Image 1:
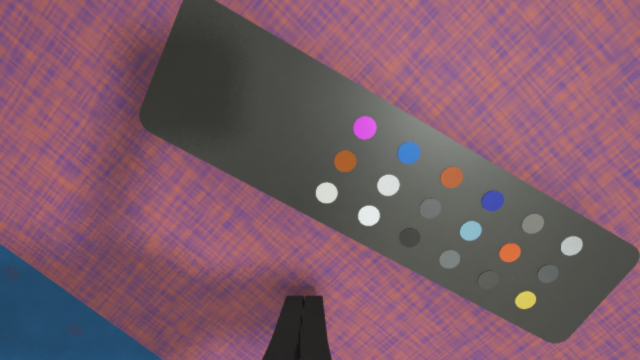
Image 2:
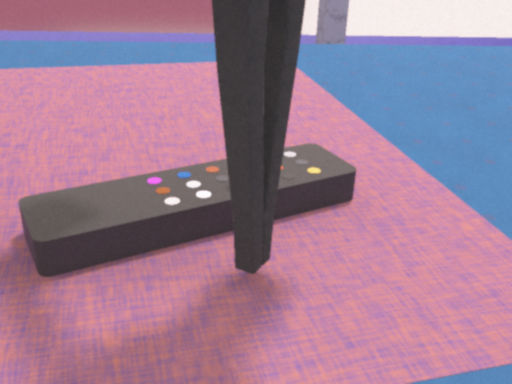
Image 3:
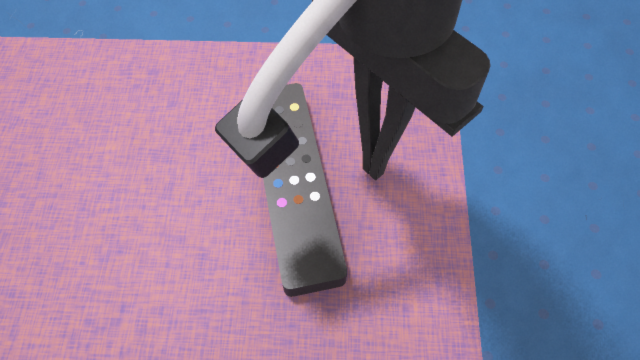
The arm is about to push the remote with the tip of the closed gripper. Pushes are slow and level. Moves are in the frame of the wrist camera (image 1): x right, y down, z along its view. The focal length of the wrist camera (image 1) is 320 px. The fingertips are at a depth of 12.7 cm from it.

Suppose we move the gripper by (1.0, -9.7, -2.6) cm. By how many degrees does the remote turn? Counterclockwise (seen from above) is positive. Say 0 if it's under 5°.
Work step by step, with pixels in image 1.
The push goes from (304, 305) to (333, 30).
In image 1, it goes mostly up.
The center of mass is at (393, 183).
The push's line passes left of the center of mass.
Pushing up, left of the center of mass, turns it clockwise.
Answer: -36

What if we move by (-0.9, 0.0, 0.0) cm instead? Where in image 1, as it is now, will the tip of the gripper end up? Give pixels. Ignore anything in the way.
(281, 305)

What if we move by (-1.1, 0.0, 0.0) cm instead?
(278, 305)
